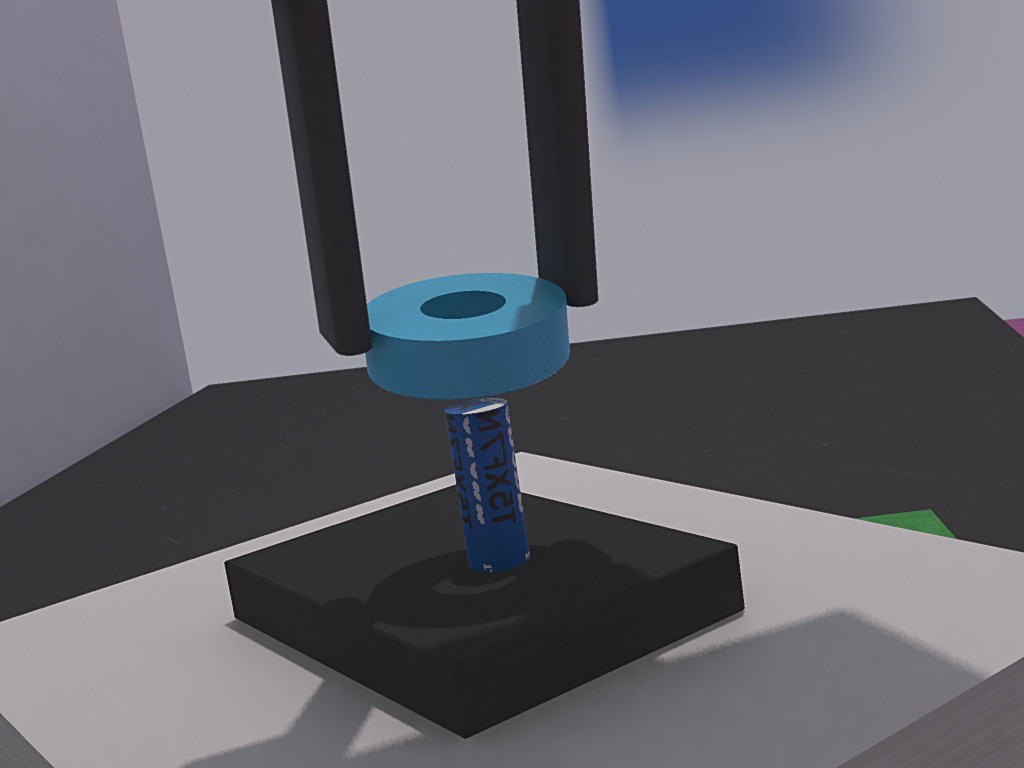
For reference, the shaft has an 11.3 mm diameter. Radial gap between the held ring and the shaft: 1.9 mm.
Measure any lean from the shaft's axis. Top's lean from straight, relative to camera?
11° toward the camera.
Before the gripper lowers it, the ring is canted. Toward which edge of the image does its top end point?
Right
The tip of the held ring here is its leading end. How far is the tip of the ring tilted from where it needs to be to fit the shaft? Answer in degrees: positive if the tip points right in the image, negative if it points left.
-3°
